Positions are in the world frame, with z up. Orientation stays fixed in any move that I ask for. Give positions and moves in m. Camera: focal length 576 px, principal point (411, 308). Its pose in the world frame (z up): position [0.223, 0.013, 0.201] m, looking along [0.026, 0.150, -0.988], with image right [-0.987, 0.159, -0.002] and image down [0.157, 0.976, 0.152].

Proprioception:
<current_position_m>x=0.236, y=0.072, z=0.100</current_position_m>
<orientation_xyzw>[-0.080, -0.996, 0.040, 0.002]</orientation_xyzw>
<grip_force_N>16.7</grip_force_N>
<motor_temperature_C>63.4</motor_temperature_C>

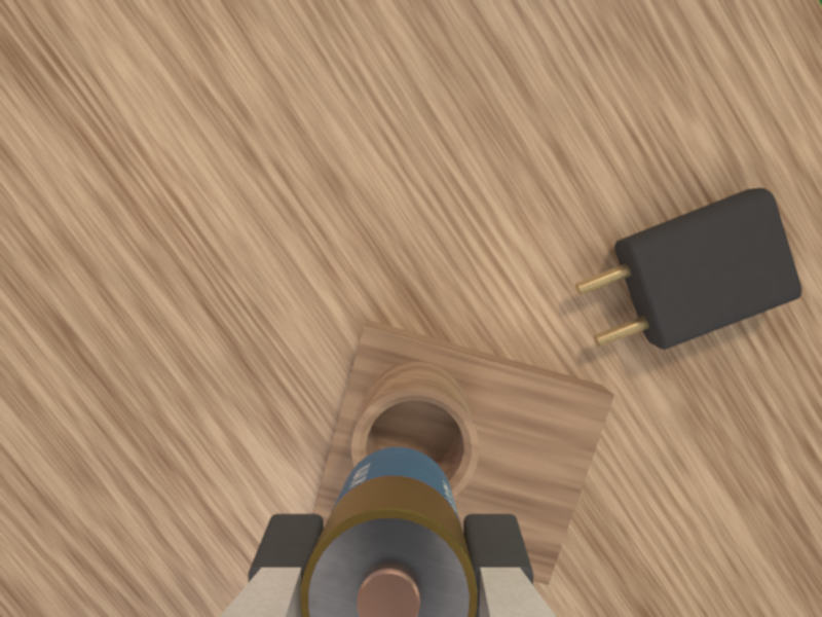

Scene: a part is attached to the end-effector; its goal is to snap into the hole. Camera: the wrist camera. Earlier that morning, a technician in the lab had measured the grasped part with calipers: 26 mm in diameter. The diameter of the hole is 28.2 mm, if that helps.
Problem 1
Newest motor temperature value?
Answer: 63.4 C
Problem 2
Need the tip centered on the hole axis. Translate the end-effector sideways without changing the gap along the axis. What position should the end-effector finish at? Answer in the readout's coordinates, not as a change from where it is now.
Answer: x=0.232, y=0.072, z=0.100
